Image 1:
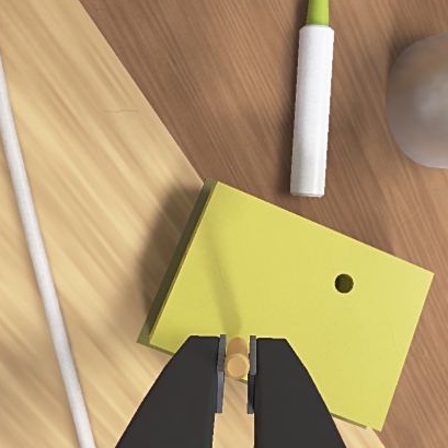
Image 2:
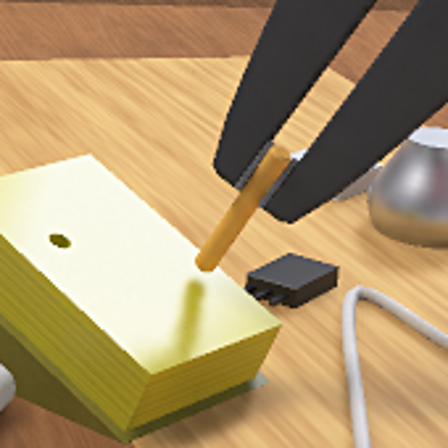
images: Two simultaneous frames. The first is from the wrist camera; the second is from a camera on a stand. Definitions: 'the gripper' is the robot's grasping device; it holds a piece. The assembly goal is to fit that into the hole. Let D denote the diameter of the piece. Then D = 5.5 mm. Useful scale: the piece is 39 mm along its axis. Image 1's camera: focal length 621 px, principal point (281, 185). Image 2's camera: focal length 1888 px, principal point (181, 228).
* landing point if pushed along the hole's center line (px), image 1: (236, 346)

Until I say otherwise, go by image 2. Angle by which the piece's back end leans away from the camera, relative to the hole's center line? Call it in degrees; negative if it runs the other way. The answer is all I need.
-2

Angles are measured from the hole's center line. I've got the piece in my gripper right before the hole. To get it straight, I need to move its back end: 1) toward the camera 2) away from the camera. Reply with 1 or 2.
2
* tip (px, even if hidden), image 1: (237, 347)
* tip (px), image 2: (202, 266)
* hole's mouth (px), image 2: (59, 240)
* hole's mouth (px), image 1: (344, 283)
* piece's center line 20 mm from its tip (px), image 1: (237, 356)
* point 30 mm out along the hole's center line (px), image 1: (381, 286)
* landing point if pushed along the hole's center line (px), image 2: (199, 274)
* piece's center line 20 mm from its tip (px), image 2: (242, 209)

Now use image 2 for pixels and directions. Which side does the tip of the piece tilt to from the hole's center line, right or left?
left

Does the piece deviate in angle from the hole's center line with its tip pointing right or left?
left

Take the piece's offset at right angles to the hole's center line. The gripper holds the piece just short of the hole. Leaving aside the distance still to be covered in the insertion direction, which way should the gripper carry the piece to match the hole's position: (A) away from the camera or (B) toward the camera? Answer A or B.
B
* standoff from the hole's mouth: 2.4 mm
